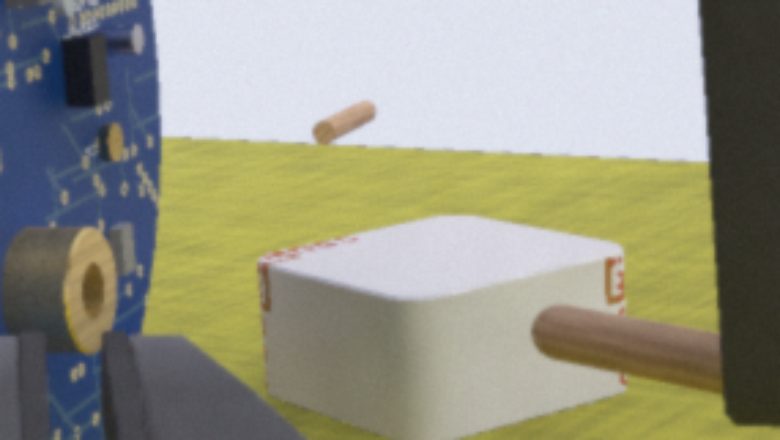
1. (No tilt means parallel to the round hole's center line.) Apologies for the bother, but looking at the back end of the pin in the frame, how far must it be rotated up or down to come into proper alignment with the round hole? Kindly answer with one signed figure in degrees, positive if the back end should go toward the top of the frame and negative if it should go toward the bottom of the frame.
+9°

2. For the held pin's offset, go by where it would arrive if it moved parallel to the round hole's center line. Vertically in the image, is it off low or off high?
Low

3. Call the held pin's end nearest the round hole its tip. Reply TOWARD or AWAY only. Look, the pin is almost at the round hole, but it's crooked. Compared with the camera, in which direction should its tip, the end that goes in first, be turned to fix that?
TOWARD

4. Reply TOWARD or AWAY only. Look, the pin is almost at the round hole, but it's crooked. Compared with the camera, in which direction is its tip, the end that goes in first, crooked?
AWAY

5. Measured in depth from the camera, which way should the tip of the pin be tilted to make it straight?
Toward the camera
